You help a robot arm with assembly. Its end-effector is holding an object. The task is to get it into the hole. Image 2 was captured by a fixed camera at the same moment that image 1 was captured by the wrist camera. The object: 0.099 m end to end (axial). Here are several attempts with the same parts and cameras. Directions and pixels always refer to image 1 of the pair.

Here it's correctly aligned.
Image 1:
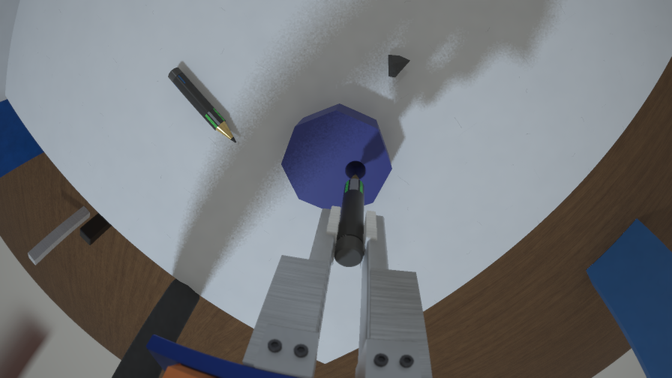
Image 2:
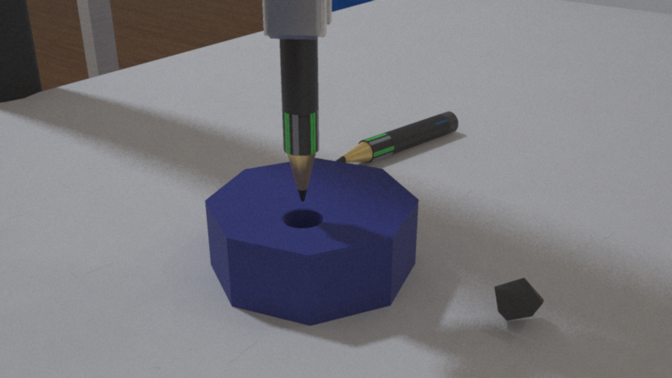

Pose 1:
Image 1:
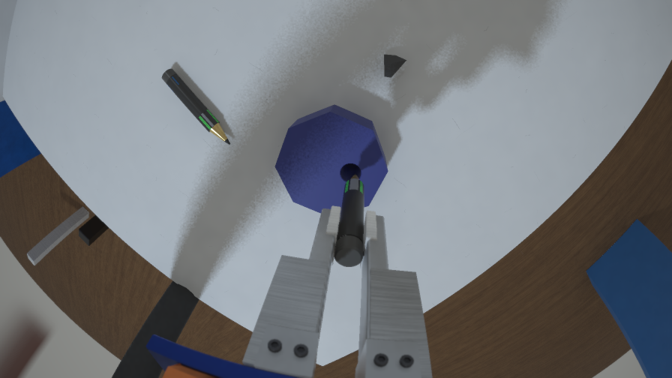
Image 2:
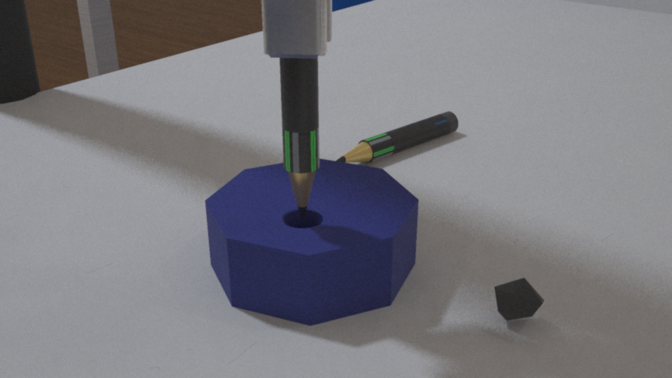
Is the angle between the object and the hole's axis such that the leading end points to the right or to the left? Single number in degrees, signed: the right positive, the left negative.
0
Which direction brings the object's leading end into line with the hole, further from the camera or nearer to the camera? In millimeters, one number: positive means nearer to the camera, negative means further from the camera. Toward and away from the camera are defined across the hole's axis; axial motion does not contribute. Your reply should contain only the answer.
-0.3
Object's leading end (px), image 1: [355, 174]
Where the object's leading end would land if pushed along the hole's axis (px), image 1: [355, 173]
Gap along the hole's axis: 2.3 mm

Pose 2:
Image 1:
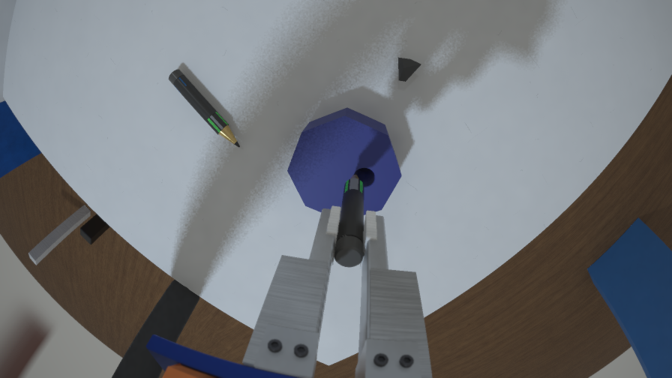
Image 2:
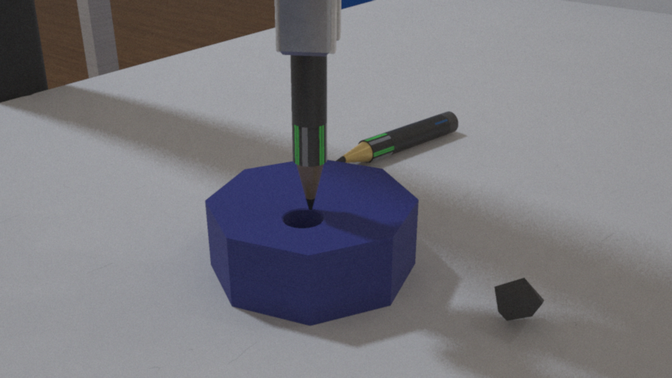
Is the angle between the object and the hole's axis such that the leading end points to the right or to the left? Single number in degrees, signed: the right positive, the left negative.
0
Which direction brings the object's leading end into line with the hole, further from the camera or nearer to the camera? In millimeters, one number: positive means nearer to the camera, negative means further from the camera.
-2.9
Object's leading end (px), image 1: [355, 174]
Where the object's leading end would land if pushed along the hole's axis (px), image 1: [355, 173]
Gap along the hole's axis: 0.2 mm

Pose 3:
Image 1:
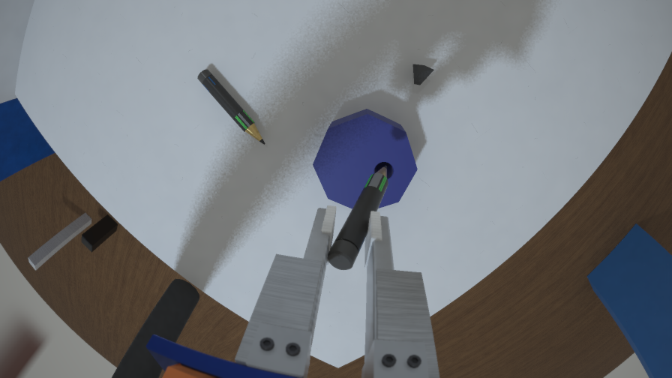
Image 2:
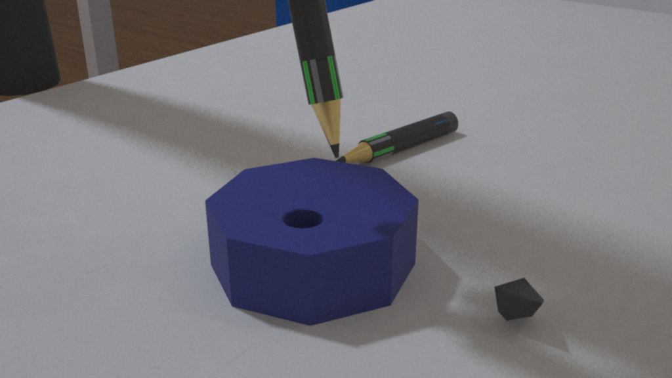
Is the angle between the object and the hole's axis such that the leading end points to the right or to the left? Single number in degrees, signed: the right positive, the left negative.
19
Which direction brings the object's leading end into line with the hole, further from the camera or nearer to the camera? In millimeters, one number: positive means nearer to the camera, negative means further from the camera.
-13.9
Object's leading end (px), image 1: [385, 166]
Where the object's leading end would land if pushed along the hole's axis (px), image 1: [383, 155]
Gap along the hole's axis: 26.3 mm

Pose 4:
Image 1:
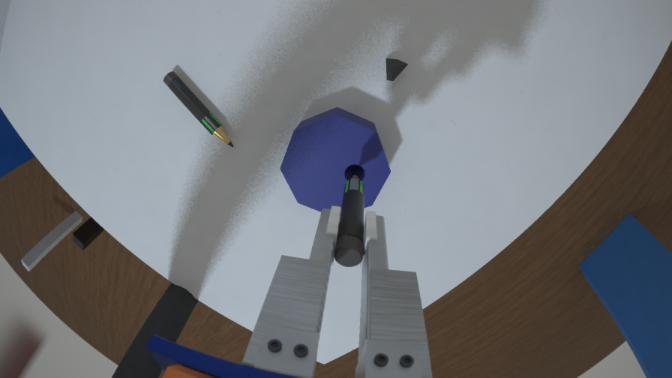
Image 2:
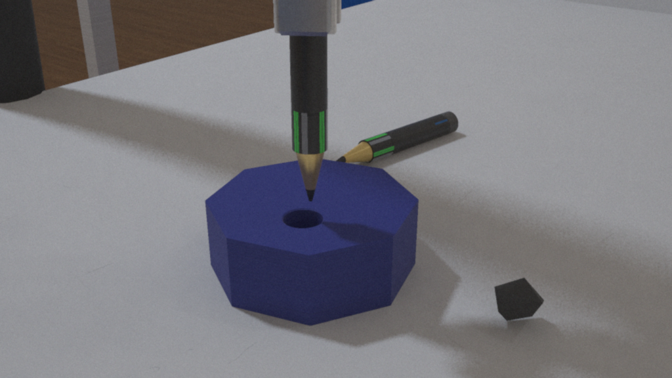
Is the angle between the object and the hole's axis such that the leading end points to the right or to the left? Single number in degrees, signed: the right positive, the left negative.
2
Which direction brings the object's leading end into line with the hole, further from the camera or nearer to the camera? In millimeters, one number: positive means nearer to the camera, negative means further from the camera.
-3.2
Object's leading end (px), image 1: [355, 174]
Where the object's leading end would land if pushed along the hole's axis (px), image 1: [355, 170]
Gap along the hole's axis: 8.0 mm

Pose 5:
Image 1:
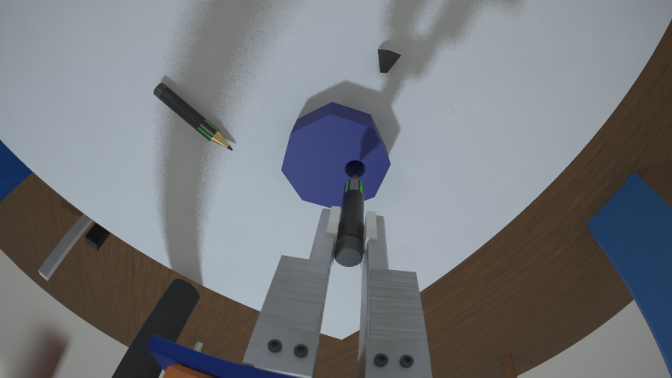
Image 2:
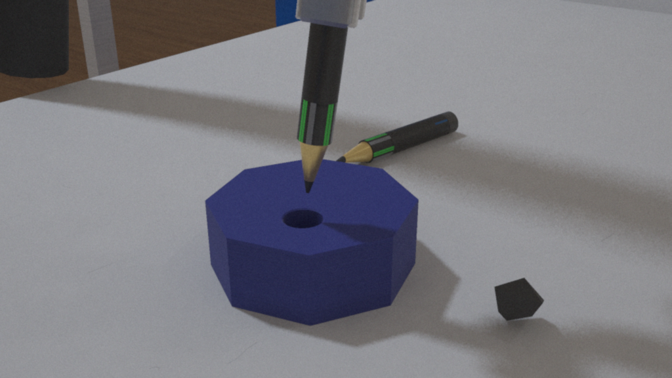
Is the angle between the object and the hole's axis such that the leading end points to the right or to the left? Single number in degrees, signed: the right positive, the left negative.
3
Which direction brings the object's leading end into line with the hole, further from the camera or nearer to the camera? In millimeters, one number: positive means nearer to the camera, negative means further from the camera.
-2.1
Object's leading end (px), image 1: [355, 174]
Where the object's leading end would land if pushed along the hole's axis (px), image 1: [355, 167]
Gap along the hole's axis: 11.6 mm
